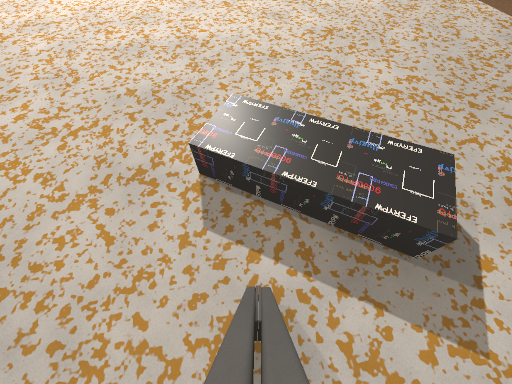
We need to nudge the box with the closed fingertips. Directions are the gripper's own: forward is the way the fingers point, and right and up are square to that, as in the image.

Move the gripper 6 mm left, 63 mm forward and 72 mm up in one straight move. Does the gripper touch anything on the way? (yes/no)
yes

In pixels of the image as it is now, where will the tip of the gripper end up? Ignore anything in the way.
(252, 143)
